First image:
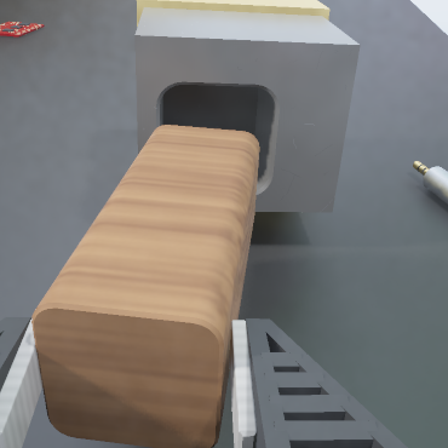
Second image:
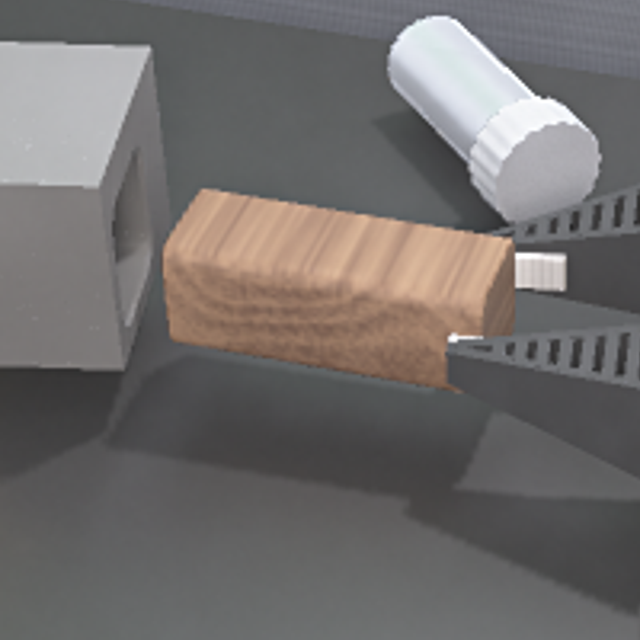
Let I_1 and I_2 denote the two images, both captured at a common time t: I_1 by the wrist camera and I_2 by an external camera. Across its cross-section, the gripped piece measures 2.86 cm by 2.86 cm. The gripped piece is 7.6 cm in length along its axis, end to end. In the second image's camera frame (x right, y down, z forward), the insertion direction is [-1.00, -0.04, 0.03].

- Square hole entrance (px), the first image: (216, 142)
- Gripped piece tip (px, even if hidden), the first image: (204, 177)
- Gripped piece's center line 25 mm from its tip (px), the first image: (188, 222)
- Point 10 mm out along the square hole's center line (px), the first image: (219, 156)
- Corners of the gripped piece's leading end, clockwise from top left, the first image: (153, 124), (258, 133), (251, 225), (156, 216)
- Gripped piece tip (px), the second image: (187, 264)
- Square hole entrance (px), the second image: (133, 236)
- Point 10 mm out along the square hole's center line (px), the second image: (175, 237)
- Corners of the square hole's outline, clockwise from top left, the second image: (139, 139), (153, 252), (126, 333), (111, 218)
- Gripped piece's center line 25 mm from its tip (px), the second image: (288, 282)
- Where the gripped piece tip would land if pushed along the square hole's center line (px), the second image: (132, 262)
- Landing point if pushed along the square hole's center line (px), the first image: (202, 158)

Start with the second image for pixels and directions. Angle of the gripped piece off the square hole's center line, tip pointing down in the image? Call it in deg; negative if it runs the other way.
-7.1

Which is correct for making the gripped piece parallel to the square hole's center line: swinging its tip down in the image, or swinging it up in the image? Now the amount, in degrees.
7.1 degrees down

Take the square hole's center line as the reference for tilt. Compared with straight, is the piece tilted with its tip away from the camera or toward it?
It's tilted with its tip away from the camera.

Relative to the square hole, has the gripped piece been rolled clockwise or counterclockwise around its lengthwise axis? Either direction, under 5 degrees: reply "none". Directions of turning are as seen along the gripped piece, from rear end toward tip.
none

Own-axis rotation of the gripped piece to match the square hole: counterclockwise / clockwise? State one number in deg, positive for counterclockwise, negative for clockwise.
-0.7

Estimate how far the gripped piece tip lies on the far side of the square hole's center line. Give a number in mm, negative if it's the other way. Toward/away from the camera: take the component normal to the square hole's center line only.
-0.3

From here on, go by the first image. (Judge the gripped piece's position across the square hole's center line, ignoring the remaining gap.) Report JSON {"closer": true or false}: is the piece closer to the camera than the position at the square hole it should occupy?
{"closer": false}

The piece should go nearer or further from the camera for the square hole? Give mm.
Nearer, 4.2 mm.
